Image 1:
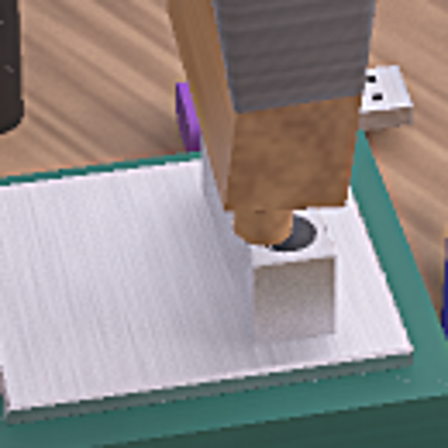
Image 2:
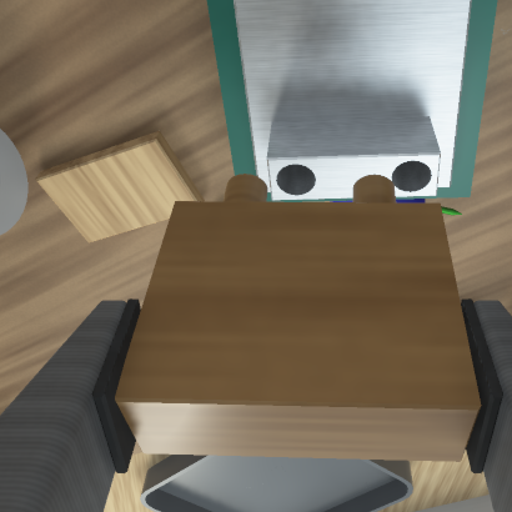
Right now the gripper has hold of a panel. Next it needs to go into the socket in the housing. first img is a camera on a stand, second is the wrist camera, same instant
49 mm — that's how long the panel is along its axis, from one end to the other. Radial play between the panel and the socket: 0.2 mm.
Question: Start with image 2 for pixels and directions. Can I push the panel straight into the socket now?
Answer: No. Tilt the panel's back end 6° to the near side, pivoting on its leading end. Move the panel 9.6 mm right and 5.5 mm to the far side. Then slide it straight in.
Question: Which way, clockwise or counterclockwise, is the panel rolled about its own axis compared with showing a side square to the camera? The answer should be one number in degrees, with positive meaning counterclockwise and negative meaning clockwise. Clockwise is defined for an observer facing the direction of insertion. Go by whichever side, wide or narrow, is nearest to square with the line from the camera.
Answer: 4
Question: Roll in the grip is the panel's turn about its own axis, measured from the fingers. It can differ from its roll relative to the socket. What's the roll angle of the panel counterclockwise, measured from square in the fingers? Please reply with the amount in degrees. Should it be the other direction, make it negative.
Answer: 1
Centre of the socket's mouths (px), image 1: (266, 178)
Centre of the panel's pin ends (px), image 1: (244, 172)
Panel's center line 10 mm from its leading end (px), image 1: (251, 118)
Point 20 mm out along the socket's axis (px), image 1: (267, 73)
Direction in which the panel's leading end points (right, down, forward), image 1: [-0.11, 0.84, 0.53]
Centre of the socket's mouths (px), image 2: (353, 178)
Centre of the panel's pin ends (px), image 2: (310, 187)
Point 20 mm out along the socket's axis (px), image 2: (358, 240)
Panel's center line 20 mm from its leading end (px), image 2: (306, 265)
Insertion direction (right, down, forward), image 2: [0.01, -0.54, 0.84]
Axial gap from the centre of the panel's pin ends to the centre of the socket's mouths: 9.5 mm
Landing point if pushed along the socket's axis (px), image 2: (311, 160)
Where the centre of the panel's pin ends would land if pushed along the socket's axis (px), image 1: (244, 222)
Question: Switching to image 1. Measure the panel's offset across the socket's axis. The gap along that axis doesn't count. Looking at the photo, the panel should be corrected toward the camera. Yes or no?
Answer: No
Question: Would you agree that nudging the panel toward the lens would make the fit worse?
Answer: Yes
